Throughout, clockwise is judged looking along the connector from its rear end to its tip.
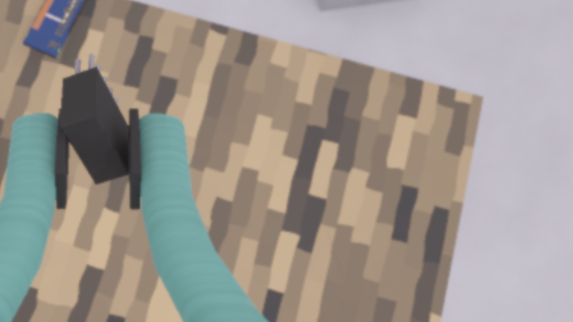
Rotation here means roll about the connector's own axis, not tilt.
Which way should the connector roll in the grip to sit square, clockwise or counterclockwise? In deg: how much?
24° clockwise
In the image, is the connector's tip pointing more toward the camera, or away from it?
Away
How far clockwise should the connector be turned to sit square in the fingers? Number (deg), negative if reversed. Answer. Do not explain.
24
